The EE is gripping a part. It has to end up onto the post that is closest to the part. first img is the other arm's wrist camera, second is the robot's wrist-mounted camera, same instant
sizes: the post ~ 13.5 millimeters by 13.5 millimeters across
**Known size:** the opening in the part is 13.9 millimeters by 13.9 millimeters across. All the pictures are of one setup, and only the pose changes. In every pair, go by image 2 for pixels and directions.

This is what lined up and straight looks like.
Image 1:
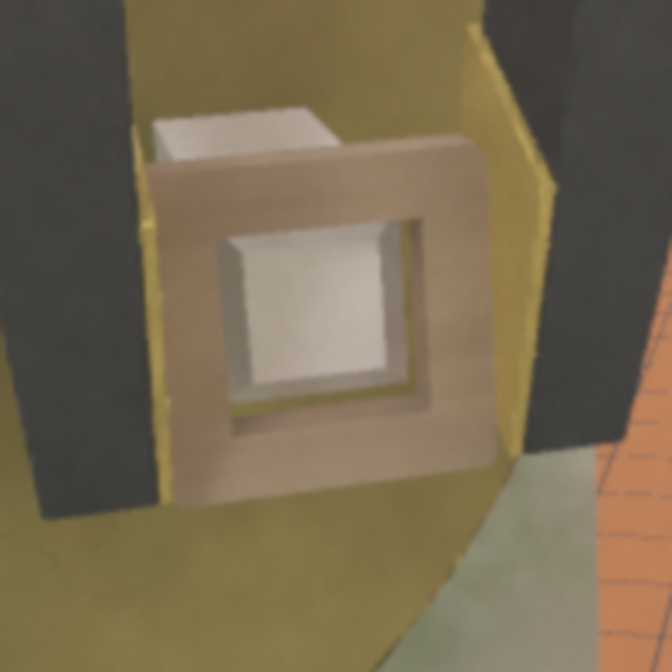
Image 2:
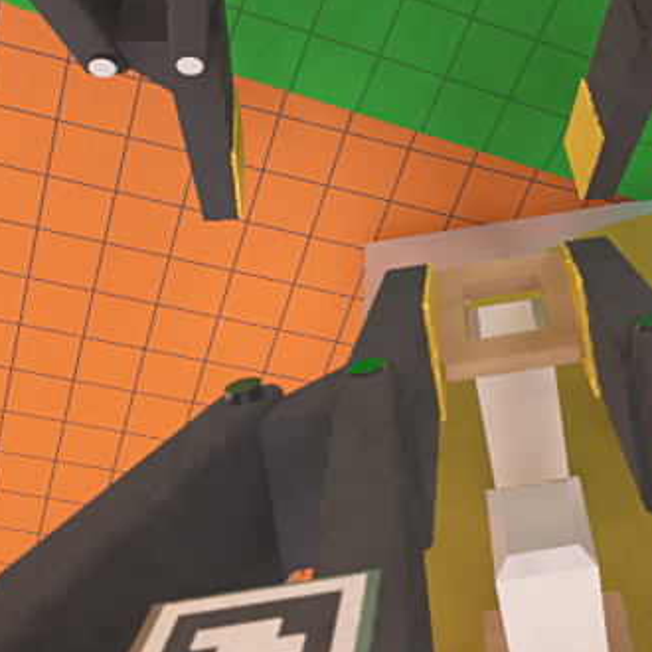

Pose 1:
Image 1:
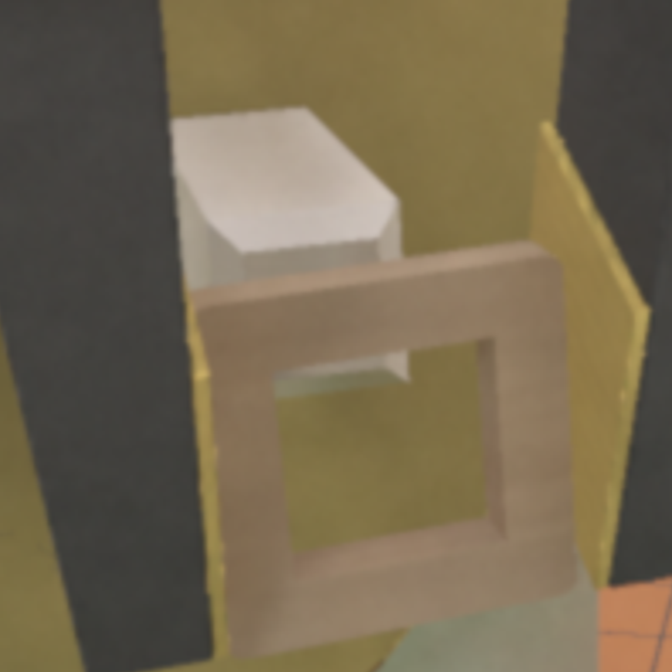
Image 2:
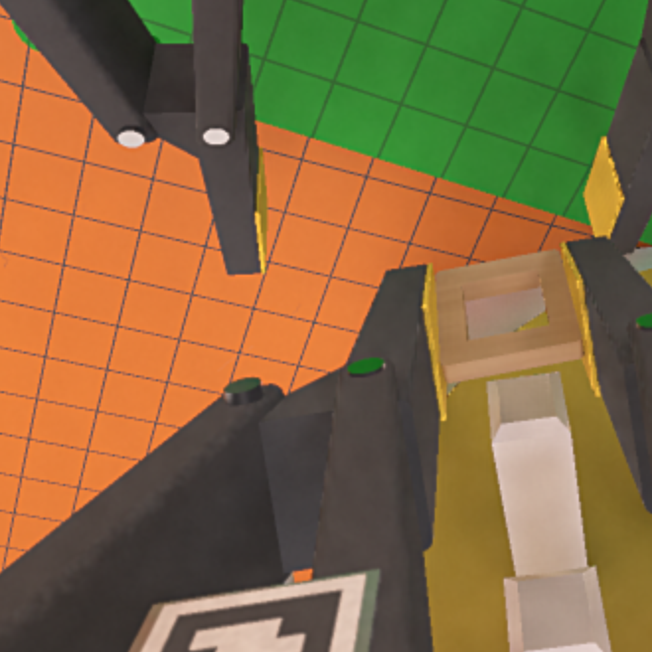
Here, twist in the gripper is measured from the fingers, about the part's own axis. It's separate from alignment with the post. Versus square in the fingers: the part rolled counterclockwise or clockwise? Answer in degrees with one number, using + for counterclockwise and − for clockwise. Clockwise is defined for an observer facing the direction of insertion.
0
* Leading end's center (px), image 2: (507, 321)
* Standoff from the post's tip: 1.37 cm

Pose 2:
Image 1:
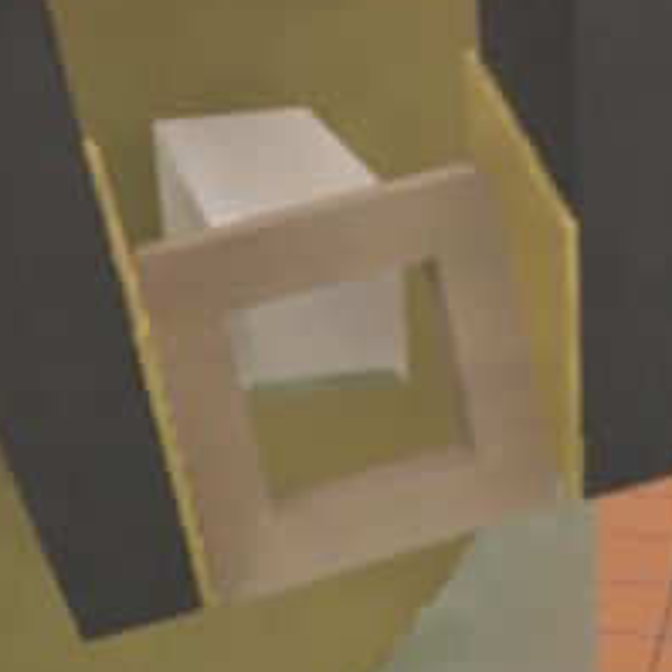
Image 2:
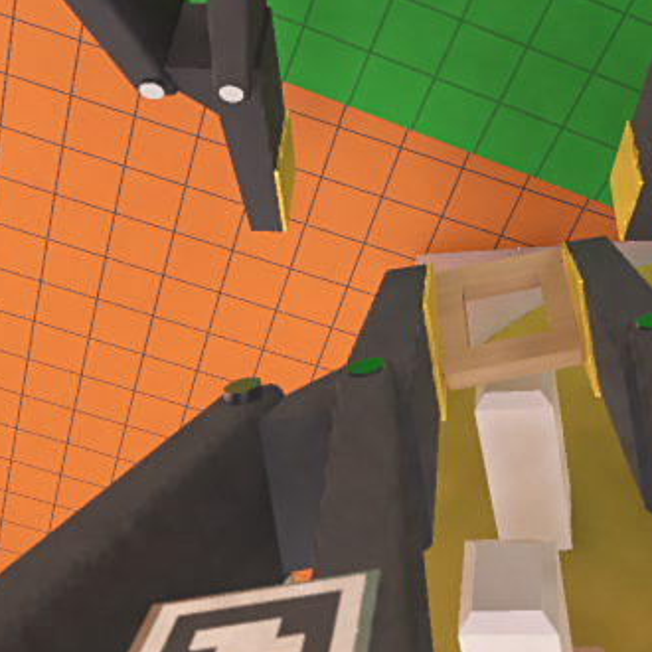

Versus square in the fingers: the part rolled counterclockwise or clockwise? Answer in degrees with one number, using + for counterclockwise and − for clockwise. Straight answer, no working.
0
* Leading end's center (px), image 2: (508, 324)
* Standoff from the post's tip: 0.92 cm

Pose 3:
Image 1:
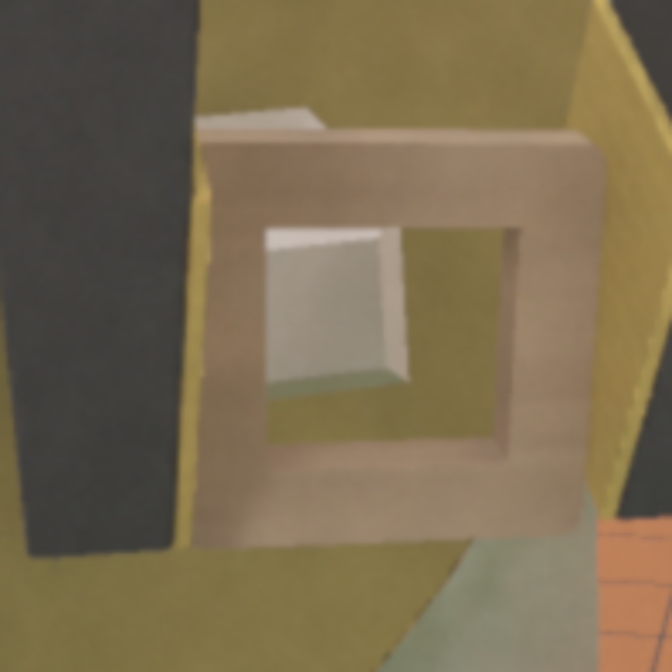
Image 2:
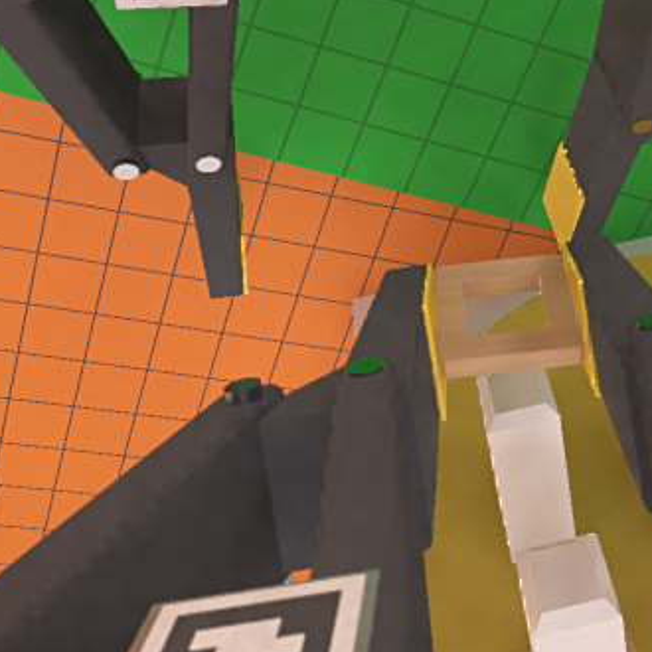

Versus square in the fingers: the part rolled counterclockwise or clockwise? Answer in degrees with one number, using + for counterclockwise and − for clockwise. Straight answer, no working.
0
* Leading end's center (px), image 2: (506, 322)
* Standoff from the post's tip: 2.20 cm

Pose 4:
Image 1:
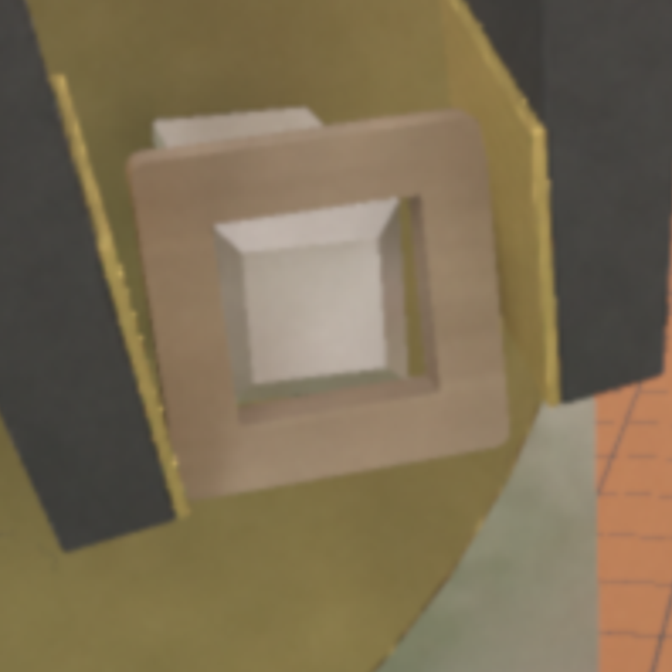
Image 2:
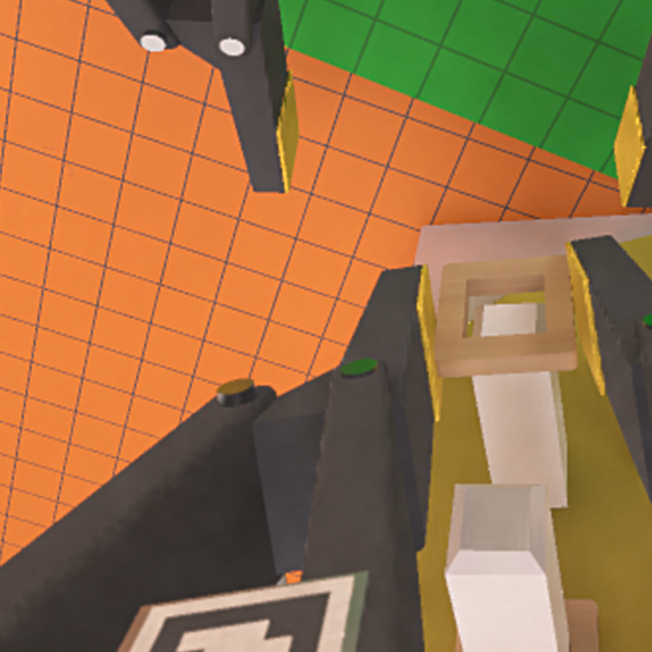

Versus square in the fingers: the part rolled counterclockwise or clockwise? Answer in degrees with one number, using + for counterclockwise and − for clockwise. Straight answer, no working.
-7
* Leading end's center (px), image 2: (507, 322)
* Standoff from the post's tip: 0.19 cm
